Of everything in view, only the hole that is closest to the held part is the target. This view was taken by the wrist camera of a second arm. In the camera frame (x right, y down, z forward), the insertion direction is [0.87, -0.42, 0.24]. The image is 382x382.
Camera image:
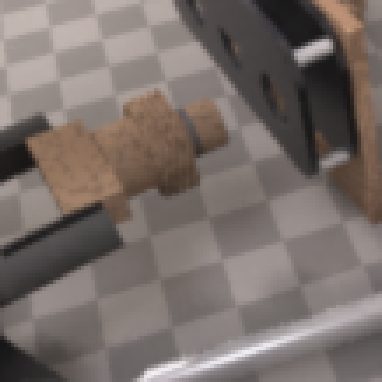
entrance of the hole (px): (273, 99)
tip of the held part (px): (218, 121)
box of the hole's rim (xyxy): [261, 74, 286, 125]
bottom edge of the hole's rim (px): (284, 125)
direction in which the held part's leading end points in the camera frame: [0.86, -0.42, 0.29]
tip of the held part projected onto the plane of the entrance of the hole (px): (270, 98)
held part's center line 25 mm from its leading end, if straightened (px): (145, 152)
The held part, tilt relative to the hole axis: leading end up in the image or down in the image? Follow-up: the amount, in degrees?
1° down
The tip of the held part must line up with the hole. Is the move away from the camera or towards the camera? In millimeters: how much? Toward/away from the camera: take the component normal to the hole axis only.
Hard to tell from this view: somewhere between 11.0 mm towards and 8.0 mm away. I'd look again from closer, or from another side.
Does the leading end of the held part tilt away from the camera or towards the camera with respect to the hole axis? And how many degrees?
3° away
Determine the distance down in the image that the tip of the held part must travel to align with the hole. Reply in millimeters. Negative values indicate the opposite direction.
0.7
